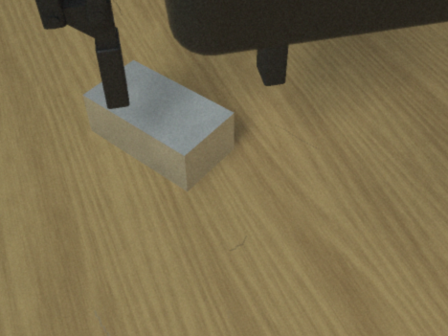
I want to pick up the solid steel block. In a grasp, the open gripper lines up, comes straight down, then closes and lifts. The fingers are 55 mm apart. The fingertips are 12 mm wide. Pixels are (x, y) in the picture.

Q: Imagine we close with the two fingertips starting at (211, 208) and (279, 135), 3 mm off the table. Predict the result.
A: The fingers miss it, and close on air.
